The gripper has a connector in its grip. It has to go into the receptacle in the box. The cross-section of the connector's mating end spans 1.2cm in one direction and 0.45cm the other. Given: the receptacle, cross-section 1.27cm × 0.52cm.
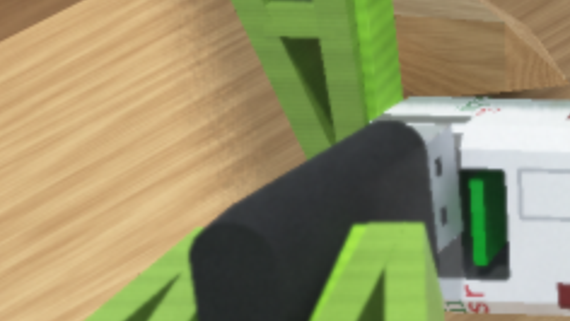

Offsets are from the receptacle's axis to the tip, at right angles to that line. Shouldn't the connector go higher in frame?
No

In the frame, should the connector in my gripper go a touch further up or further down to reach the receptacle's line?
down

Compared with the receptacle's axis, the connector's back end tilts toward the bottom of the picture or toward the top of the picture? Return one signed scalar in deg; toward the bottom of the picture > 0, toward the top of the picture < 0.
0

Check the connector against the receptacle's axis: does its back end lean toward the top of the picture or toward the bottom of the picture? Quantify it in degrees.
0°

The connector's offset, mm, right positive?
-5 mm

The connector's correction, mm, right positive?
5 mm

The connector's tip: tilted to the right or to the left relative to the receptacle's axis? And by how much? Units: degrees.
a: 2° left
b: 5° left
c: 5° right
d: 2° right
d

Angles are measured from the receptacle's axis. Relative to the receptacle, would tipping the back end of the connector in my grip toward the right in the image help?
Yes

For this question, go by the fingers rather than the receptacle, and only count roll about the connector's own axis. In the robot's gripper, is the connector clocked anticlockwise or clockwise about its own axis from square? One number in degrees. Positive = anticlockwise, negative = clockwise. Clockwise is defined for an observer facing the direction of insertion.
0
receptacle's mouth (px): [484, 225]
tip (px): [437, 178]
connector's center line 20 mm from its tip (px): [370, 229]
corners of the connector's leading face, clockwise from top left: [411, 123], [452, 123], [463, 232], [423, 232]

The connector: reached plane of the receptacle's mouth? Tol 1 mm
yes
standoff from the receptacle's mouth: 0 mm
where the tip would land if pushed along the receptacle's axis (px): [438, 177]
